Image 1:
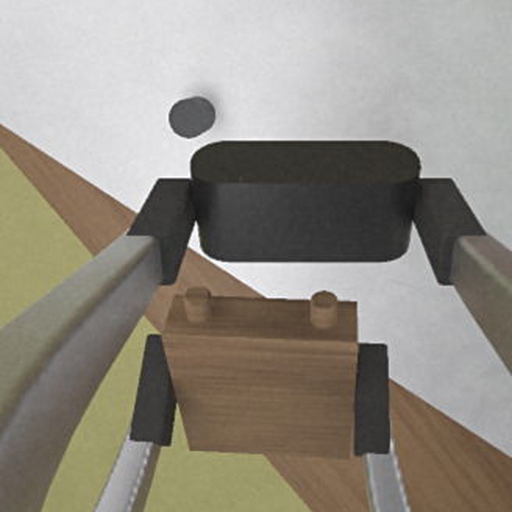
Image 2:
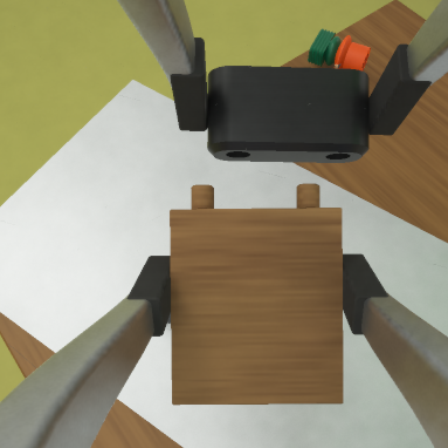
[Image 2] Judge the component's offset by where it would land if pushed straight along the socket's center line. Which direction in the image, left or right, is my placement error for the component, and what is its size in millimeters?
Left, 11.0 mm
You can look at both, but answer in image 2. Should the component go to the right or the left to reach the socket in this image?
The right
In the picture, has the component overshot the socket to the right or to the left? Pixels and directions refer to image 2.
It has overshot to the left.
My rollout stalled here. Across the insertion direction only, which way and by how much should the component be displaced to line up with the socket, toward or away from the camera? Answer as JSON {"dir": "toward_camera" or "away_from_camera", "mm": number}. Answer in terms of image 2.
{"dir": "away_from_camera", "mm": 7.8}
